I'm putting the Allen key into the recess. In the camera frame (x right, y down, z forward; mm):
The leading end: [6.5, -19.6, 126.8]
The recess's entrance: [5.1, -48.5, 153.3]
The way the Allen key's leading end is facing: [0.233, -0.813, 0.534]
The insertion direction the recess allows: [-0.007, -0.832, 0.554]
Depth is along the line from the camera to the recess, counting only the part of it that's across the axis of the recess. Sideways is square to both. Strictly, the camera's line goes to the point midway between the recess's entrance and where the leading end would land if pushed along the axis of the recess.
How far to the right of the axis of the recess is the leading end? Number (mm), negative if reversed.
1.5
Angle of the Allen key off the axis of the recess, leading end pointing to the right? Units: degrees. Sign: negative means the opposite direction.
14
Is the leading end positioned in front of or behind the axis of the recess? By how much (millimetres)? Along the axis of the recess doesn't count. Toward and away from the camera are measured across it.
In front, 6.0 mm
